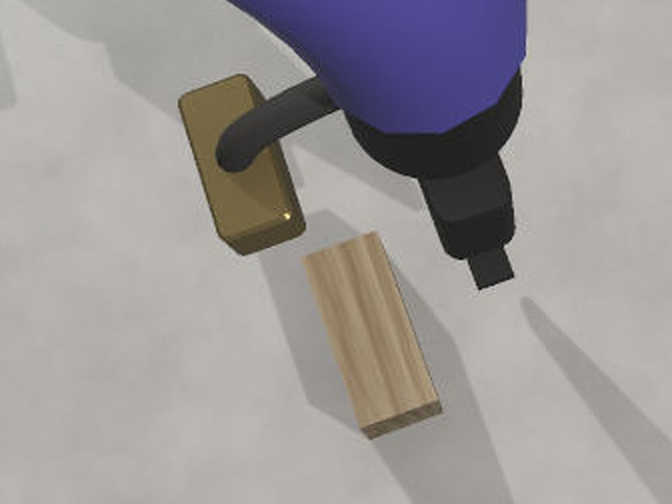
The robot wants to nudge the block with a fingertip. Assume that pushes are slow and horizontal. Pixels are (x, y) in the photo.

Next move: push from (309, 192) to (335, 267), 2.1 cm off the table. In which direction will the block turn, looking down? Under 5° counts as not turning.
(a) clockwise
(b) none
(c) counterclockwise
b
